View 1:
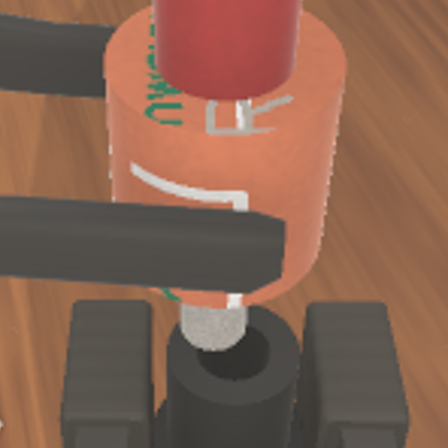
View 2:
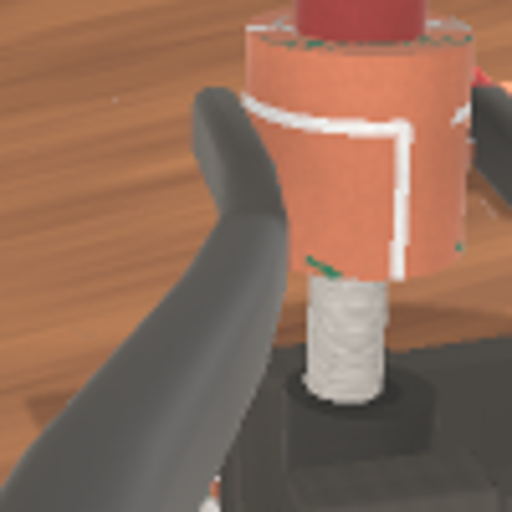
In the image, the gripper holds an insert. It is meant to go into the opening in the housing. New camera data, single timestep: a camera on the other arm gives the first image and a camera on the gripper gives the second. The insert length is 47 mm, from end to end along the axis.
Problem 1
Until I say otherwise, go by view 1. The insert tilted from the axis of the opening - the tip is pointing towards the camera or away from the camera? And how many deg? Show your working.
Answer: Tip at [212, 326]
30 mm back along its center line: [226, 21]
If it were straight, that would be at [226, 21]
The difference has a component of 0.0 px towards the camera
At about 8.98 px/mm, that's 0.0 / 8.98 = 0.0 mm
Its rear end leans asin(0.0 / 30) = 0° that way
=> 0 degrees
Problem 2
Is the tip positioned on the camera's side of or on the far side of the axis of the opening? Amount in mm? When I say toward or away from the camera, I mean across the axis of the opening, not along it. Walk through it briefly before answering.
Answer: View 1: tip at [212, 326], opening at [233, 350]
View 2: tip at [343, 387], opening at [360, 389]
Let g be the gap along the axis, d the offset away from view 1's camera, and s the offset to the right in view 1
s ≈ -1.8 mm
In view 1 it looks 1.9 mm out along the axis: 0.62 g + 0.78 d + 0.01 s = 1.9
In view 2 it looks 0.0 mm out along the axis: 0.92 g - 0.09 d + 0.38 s = 0.0
Solving: g = 0.9 mm, d = 1.7 mm
=> far side, 1.7 mm
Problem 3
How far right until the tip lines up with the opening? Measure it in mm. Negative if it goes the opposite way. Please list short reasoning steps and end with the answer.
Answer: Tip at [212, 326], opening at [233, 350]
Gap along the axis ≈ 1.0 mm
Pushed straight in, it lands at [212, 333]
Its miss has a component of 21.6 px left
Scale that way ≈ 11.83 px/mm
Offset = 21.6 / 11.83 = 1.8 mm
=> 1.8
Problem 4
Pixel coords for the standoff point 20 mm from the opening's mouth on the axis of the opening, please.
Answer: [245, 171]
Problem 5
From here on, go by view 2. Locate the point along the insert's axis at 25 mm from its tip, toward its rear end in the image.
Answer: [357, 60]
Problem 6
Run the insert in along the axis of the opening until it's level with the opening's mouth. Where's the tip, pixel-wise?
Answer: [343, 399]
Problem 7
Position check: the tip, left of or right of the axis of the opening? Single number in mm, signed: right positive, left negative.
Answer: -1.2
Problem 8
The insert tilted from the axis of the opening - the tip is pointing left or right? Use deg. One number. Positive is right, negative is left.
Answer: 0
